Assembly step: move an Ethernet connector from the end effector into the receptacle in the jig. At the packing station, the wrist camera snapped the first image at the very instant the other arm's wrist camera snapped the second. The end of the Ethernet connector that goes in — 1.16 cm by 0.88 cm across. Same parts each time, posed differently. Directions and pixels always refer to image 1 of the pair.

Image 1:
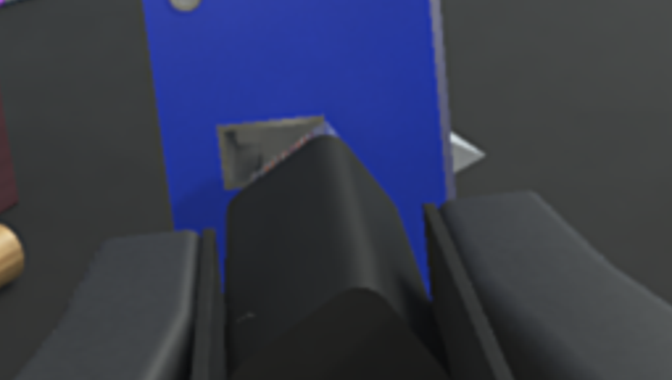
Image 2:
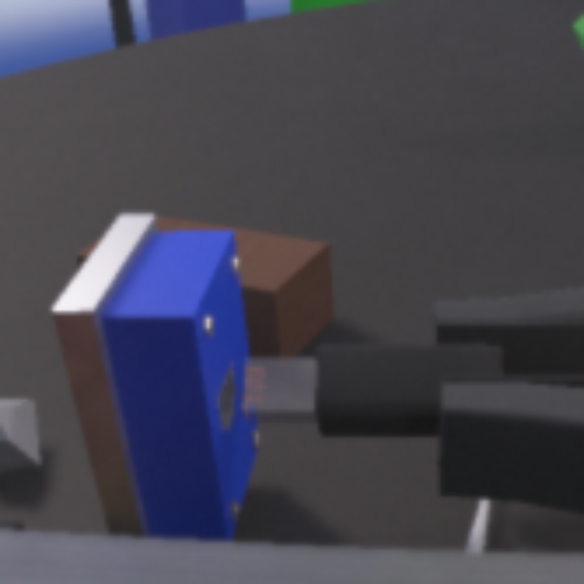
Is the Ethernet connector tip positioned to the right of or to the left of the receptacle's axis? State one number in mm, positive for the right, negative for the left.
3.9
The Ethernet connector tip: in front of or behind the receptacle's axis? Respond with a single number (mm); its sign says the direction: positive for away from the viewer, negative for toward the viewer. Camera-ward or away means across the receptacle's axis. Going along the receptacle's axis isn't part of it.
0.6
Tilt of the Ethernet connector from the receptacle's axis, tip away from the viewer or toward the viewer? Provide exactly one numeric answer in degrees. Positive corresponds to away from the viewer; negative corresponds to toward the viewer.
0
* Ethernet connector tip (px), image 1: [304, 167]

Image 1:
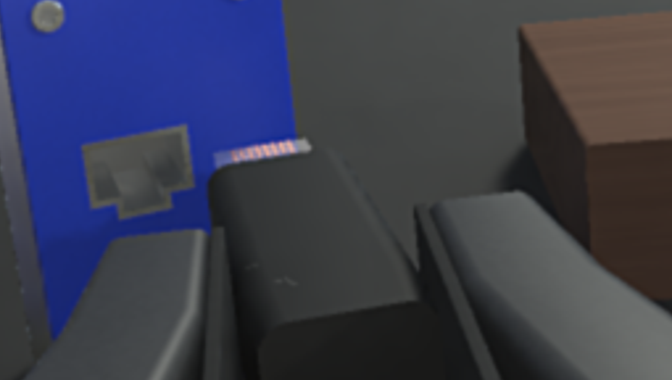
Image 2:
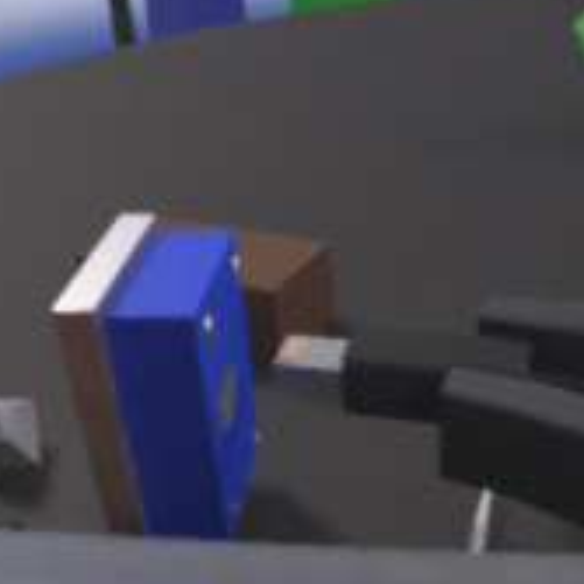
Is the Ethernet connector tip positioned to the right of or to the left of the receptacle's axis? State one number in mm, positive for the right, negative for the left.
14.0
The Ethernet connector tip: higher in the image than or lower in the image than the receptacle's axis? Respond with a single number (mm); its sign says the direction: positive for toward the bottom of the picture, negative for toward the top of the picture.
-1.2
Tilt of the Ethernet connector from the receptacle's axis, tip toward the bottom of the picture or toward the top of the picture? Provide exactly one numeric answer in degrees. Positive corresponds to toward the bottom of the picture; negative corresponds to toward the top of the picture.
-1
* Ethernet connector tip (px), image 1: [262, 170]

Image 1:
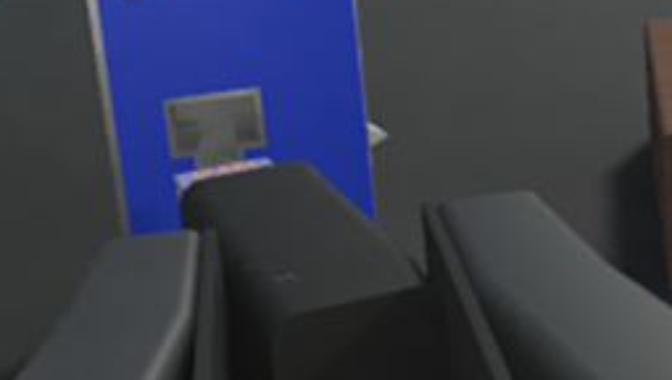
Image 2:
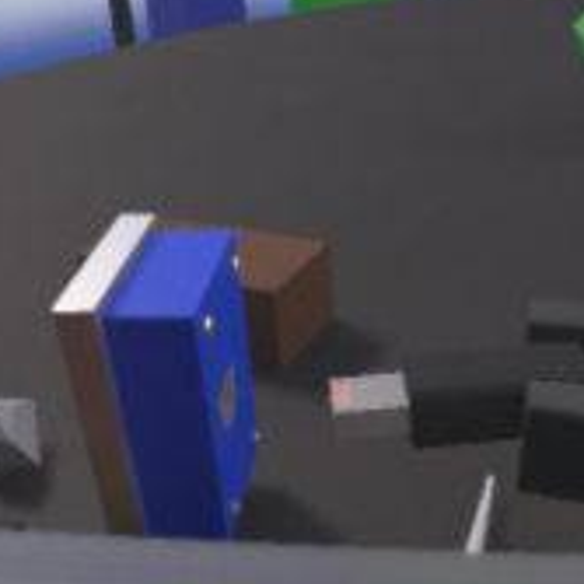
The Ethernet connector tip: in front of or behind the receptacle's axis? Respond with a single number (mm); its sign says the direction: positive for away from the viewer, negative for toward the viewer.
2.3
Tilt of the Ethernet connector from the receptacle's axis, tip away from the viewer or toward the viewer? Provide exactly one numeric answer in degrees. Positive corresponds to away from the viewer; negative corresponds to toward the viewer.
2
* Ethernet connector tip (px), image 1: [223, 191]
